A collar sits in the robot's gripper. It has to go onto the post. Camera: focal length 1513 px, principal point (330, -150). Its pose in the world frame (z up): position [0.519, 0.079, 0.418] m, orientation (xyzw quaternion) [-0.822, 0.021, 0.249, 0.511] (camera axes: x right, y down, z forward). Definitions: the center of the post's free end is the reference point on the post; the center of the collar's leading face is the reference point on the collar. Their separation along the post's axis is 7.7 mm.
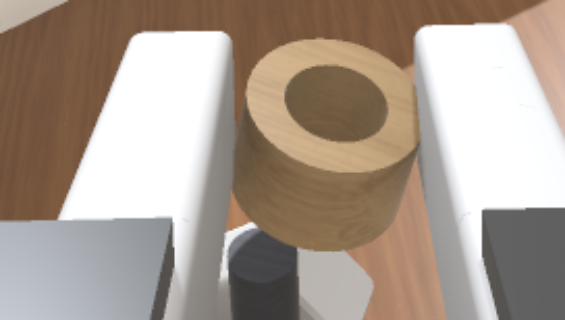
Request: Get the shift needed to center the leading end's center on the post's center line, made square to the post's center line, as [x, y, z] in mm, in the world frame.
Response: [-4.5, -3.7, 1.9]

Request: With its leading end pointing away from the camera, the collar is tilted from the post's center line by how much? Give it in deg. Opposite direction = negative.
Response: 2

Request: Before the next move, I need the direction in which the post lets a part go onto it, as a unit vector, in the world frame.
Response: [-0.45, 0.09, -0.89]

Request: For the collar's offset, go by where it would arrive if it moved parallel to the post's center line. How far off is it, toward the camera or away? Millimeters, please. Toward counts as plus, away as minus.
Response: -2.2 mm

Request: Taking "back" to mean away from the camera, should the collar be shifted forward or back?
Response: forward

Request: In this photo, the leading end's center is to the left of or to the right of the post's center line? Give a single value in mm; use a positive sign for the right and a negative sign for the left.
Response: 5.7

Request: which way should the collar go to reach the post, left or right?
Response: left

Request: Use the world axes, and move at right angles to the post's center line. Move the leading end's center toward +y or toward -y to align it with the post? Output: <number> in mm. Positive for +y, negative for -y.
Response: -3.7

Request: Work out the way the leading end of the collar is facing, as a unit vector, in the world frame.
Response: [-0.61, 0.07, -0.79]
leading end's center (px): (315, 183)
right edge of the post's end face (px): (297, 252)
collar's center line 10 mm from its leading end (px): (333, 115)
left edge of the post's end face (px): (226, 256)
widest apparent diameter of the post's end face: 71 px
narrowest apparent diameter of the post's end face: 55 px
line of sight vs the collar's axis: 42°
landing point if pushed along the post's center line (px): (316, 235)
